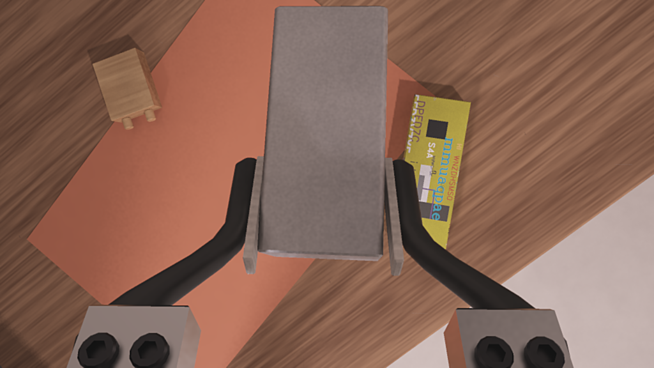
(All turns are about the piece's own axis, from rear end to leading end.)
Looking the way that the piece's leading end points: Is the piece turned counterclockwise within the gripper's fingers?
yes
